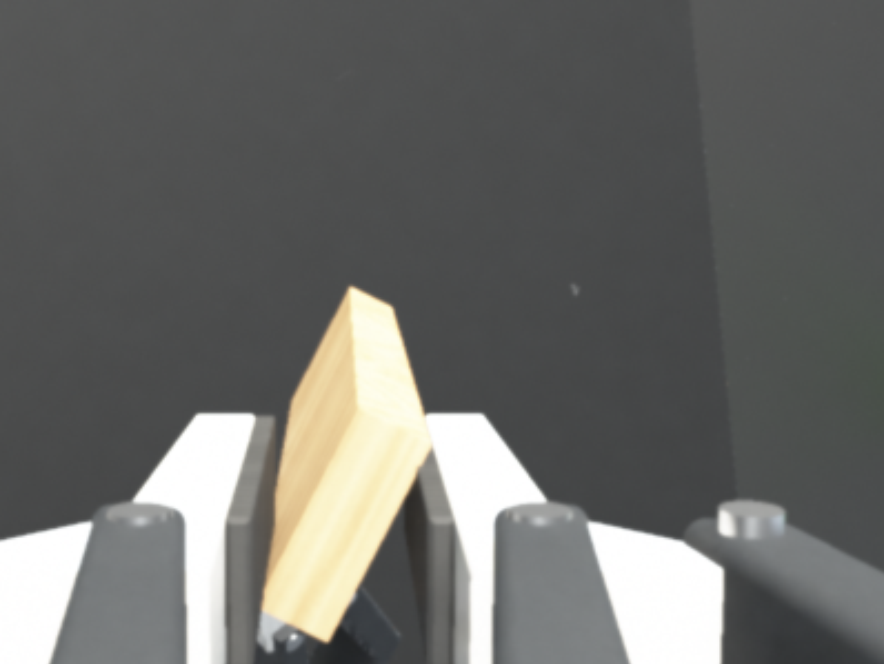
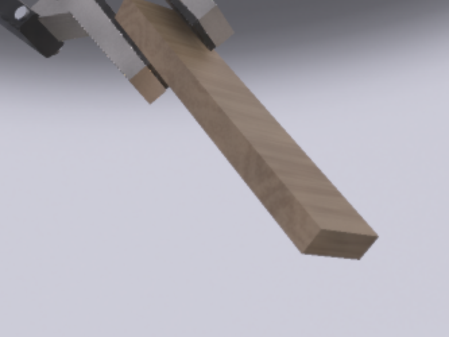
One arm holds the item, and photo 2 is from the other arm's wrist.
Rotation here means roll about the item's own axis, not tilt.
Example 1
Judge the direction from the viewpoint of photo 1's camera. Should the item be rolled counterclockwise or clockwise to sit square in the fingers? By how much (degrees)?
27° counterclockwise
